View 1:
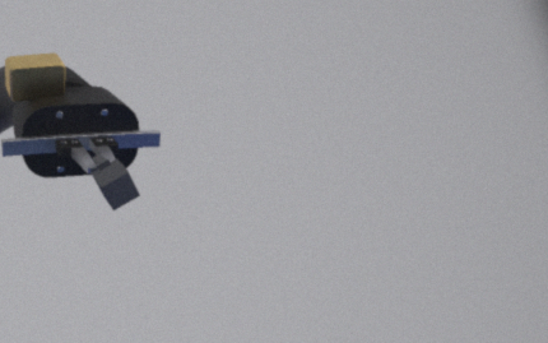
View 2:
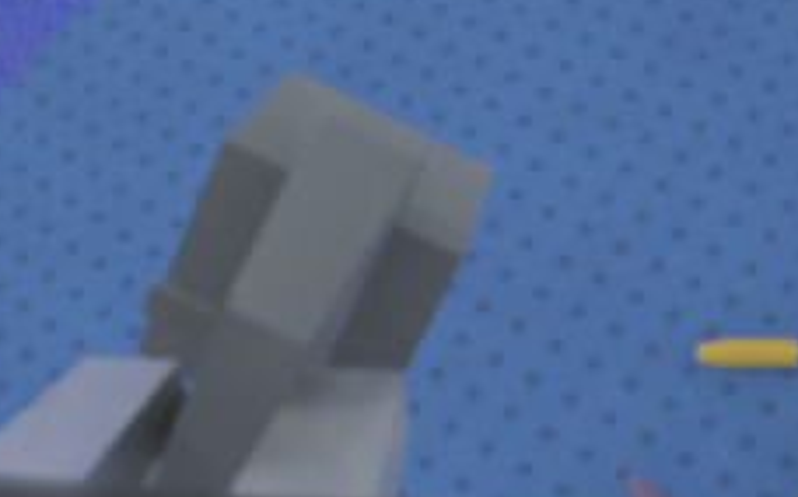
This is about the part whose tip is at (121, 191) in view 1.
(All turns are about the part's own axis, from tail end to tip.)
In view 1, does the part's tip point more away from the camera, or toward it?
Toward
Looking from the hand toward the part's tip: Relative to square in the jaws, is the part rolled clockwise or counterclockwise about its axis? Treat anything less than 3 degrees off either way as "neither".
Clockwise
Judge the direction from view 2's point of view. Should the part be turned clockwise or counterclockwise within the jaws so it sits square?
Counterclockwise
